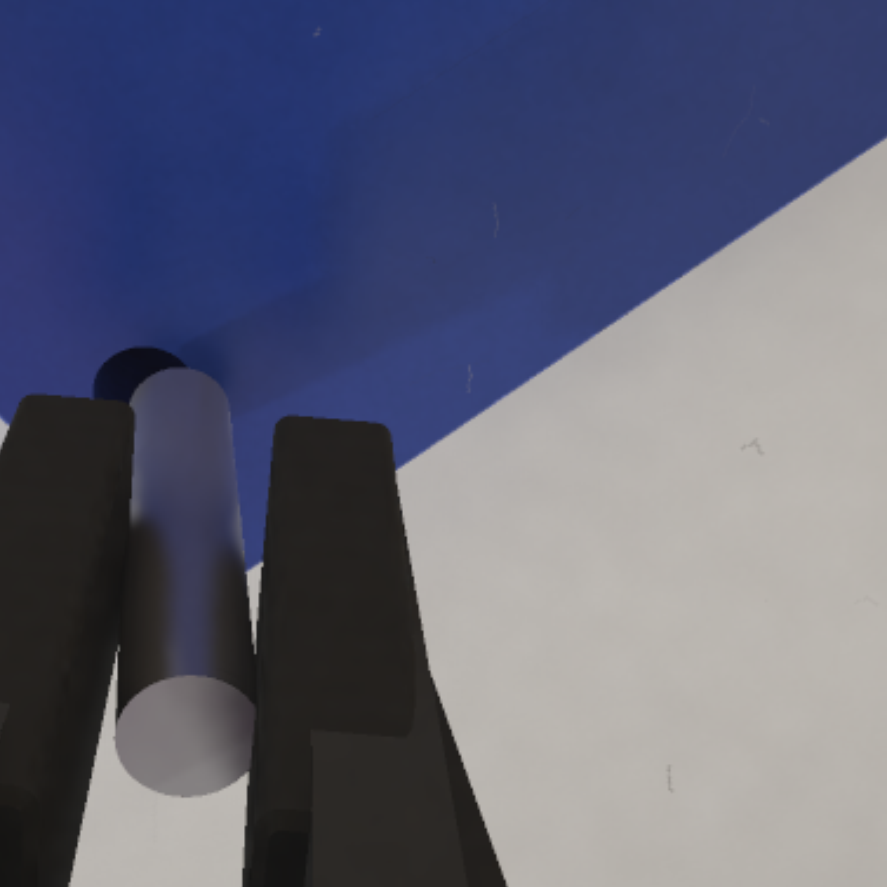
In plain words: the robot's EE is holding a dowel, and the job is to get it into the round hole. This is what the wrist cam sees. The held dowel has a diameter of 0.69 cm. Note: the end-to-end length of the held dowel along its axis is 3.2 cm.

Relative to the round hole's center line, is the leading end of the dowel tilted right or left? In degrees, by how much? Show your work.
Leading end at (179, 413)
30 mm back along its center line: (187, 705)
If it were straight, that would be at (148, 736)
The difference has a component of 35.1 px right
At about 20.59 px/mm, that's 35.1 / 20.59 = 1.7 mm
Its tail end leans asin(1.7 / 30) = 3° that way, so its leading end points left
=> 3 deg left
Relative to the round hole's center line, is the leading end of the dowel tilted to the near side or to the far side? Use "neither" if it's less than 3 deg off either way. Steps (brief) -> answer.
Leading end at (179, 413)
30 mm back along its center line: (187, 705)
If it were straight, that would be at (148, 736)
The difference has a component of 33.4 px to the near side
At about 16.12 px/mm, that's 33.4 / 16.12 = 2.1 mm
Its tail end leans asin(2.1 / 30) = 4° that way, so its leading end points to the far side
=> Far side
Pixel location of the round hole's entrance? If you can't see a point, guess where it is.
(145, 392)
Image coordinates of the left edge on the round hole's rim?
(93, 386)
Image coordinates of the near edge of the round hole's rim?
(150, 347)
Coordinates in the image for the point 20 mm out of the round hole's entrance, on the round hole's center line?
(119, 572)
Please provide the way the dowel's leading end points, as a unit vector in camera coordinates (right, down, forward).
[-0.06, -0.33, 0.94]
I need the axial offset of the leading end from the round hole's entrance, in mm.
2.6
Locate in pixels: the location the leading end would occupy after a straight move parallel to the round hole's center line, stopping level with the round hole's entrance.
(181, 393)
